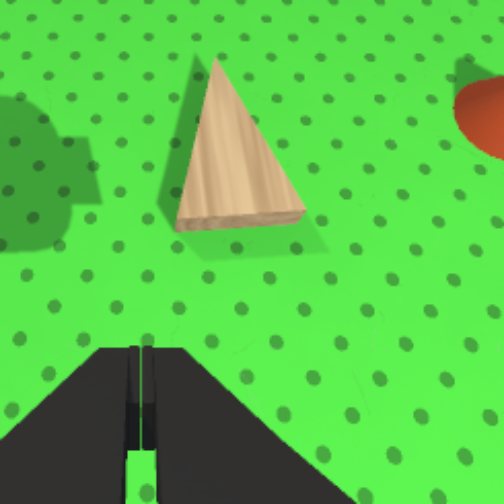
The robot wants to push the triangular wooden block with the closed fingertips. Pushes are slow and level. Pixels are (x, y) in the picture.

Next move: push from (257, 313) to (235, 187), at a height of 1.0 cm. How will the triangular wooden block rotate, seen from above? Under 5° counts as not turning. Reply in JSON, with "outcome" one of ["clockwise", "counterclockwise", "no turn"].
{"outcome": "no turn"}
